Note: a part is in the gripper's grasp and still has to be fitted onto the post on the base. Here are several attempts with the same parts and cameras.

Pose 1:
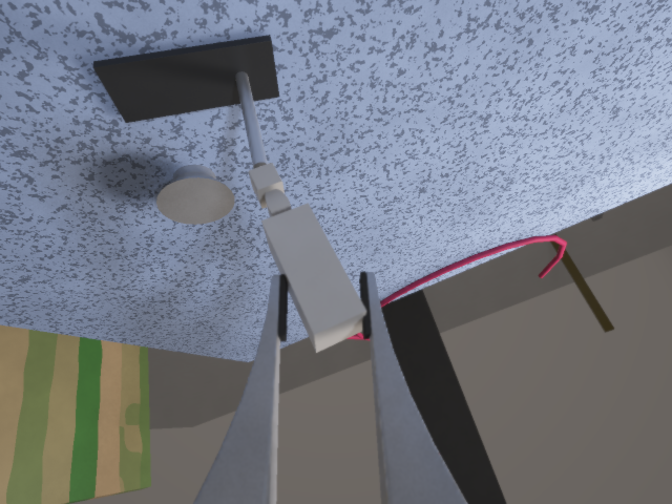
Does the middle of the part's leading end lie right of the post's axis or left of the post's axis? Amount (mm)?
left, 0.1 mm

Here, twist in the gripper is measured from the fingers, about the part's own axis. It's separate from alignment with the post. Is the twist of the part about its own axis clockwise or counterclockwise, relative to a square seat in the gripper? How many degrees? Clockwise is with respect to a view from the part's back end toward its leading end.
clockwise, 0.4 degrees

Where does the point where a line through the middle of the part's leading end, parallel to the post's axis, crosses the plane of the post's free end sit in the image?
(261, 169)

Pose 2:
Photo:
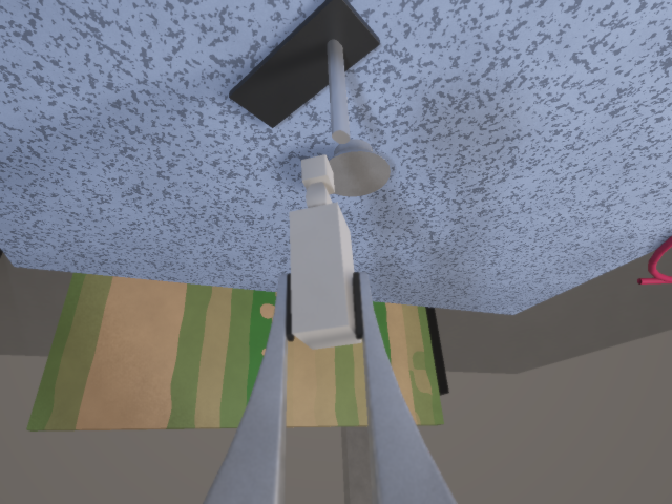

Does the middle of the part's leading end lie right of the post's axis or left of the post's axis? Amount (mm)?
left, 9.6 mm

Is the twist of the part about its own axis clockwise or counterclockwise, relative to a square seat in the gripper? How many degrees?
counterclockwise, 14.2 degrees

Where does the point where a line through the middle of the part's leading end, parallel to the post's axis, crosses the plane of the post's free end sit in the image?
(317, 152)

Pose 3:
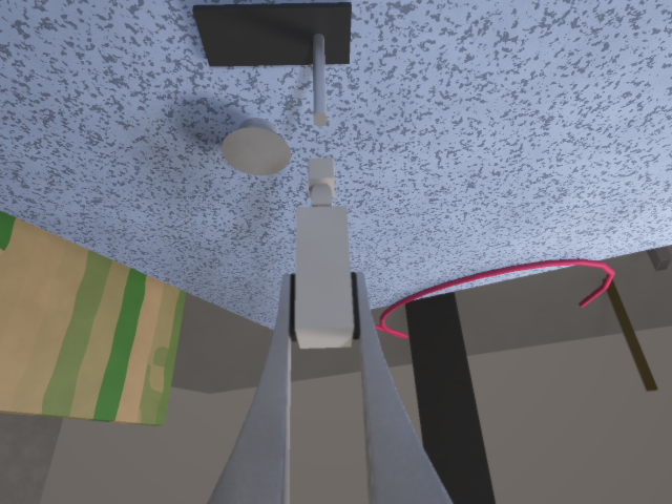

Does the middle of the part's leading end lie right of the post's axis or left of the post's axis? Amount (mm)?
0.0 mm

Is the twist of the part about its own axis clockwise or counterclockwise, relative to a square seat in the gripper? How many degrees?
0.0 degrees

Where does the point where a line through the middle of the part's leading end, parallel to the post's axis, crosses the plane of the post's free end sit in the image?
(320, 119)

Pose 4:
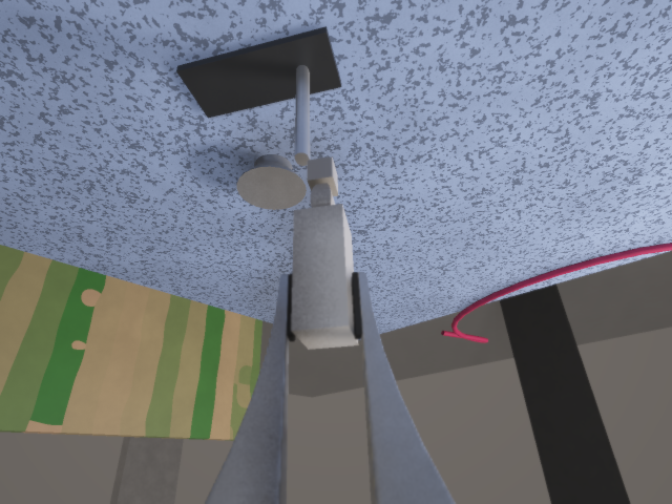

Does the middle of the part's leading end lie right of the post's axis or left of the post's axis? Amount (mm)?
right, 8.1 mm

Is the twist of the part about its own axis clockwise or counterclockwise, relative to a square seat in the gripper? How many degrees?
counterclockwise, 10.7 degrees

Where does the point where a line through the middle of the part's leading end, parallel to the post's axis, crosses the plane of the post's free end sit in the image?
(322, 155)

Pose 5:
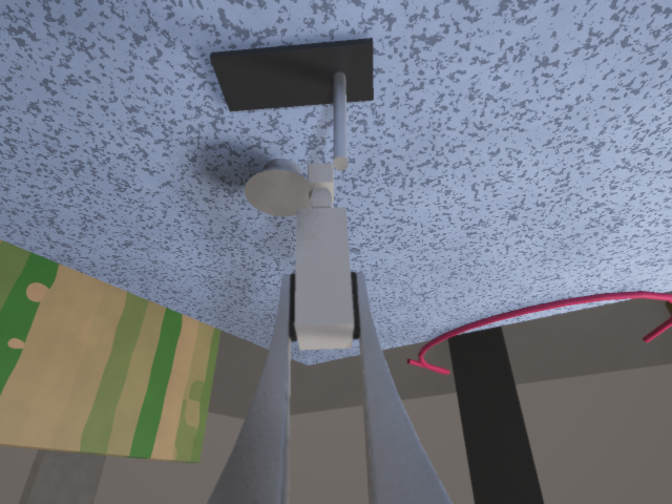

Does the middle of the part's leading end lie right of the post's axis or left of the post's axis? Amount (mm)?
left, 7.9 mm

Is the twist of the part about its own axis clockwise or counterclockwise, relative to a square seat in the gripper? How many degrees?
clockwise, 0.1 degrees

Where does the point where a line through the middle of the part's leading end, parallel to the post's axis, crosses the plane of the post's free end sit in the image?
(320, 170)

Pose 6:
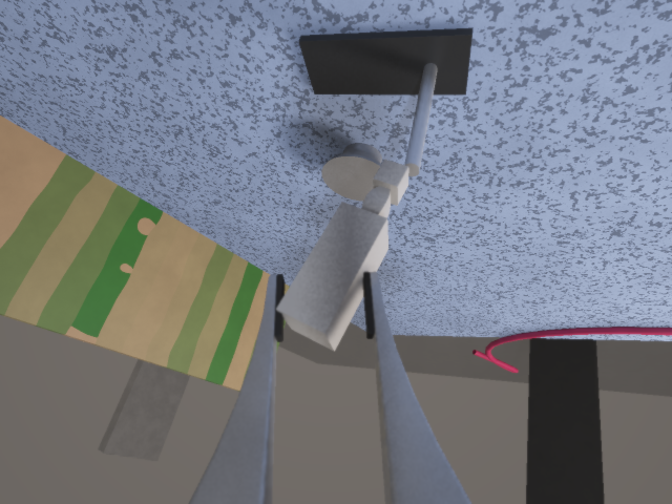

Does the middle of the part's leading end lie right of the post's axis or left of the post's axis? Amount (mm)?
left, 5.2 mm

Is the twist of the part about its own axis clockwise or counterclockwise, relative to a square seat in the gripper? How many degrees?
counterclockwise, 9.3 degrees

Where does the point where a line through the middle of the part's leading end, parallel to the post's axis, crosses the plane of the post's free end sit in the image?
(397, 169)

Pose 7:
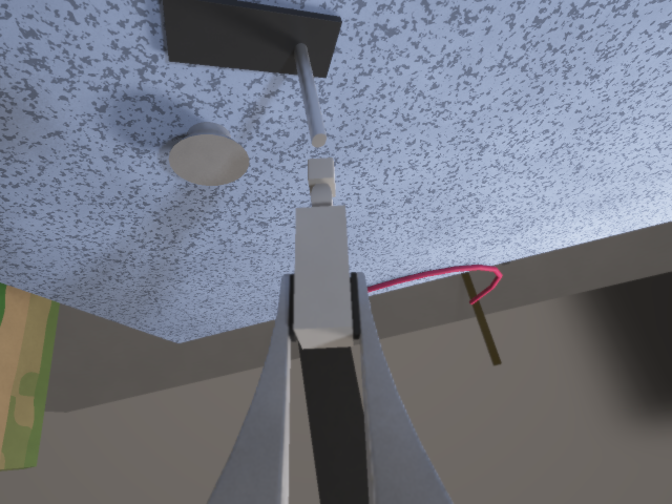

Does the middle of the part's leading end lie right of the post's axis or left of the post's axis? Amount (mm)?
left, 1.2 mm

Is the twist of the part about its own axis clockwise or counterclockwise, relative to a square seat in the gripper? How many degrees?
counterclockwise, 3.2 degrees

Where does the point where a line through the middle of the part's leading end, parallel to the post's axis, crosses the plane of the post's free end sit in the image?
(317, 147)

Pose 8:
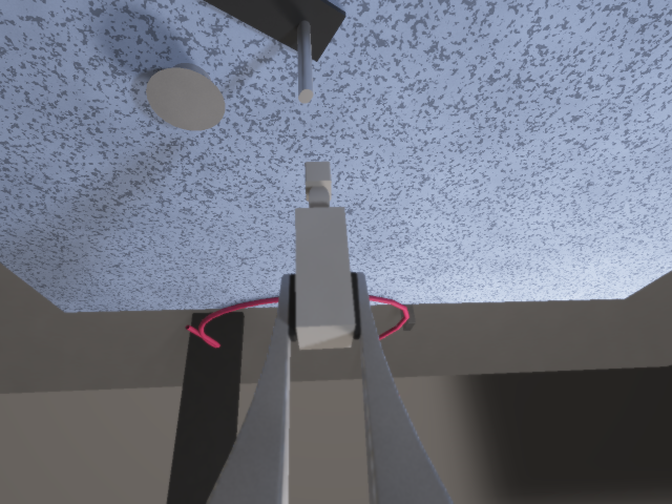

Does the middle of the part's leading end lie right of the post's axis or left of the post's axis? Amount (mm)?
right, 3.6 mm

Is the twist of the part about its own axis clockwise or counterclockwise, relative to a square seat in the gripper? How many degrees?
clockwise, 1.4 degrees

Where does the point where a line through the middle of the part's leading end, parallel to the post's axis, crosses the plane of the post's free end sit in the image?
(314, 102)
